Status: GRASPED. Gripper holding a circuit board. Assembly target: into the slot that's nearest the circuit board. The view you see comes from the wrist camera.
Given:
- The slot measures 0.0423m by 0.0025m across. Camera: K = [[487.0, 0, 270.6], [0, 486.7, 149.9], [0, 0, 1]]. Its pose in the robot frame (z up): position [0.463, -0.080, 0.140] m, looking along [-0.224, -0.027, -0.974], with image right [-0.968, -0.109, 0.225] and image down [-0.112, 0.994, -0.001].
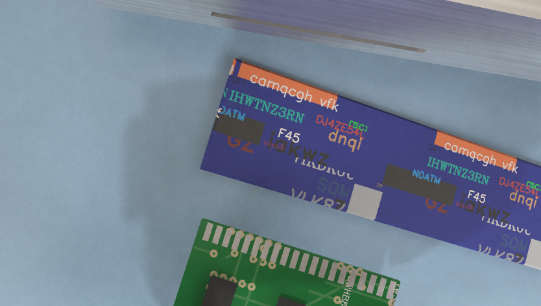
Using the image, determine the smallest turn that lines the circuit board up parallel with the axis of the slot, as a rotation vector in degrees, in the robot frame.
[0, 0, 12]
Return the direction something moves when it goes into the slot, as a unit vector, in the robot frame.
[0.00, -1.00, 0.00]
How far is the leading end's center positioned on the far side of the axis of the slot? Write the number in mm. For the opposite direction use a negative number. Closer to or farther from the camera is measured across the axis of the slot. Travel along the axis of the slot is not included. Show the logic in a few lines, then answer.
Leading end at (300, 249), slot at (324, 33)
Gap along the axis ≈ 41.6 mm
Pushed straight in, it lands at (322, 43)
Its miss has a component of 10.1 px further from the camera
Scale that way ≈ 1.36 px/mm
Offset = 10.1 / 1.36 = 7.4 mm
Final answer: 7.4
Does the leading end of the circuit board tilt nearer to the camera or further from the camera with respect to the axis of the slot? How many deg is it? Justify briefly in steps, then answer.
Leading end at (300, 249)
10 mm back along its center line: (285, 297)
If it were straight, that would be at (295, 299)
The difference has a component of 0.9 px nearer to the camera
At about 1.36 px/mm, that's 0.9 / 1.36 = 0.7 mm
Its rear end leans asin(0.7 / 10) = 4° that way, so its leading end points further from the camera
Final answer: 4° further
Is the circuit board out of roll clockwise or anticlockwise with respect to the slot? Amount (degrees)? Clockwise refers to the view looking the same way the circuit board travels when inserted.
13° anticlockwise
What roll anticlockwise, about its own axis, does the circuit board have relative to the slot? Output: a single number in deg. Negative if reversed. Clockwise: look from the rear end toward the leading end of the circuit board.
13
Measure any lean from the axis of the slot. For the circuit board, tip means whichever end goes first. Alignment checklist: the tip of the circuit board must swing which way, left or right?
left
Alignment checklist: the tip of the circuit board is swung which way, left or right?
right
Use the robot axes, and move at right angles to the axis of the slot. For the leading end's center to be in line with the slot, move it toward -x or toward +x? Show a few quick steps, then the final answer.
Move to the right ≈ 0.0 mm, along [-0.95, 0.00, 0.30]
Move further from the camera ≈ -7.4 mm, along [-0.30, 0.00, -0.95]
x: 0.0 × -0.95 + -7.4 × -0.3 = 2.2 mm
Final answer: +x
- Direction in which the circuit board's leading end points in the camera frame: [0.30, -0.95, 0.07]
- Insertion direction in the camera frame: [0.11, -0.99, 0.03]
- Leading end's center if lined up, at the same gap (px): (300, 255)
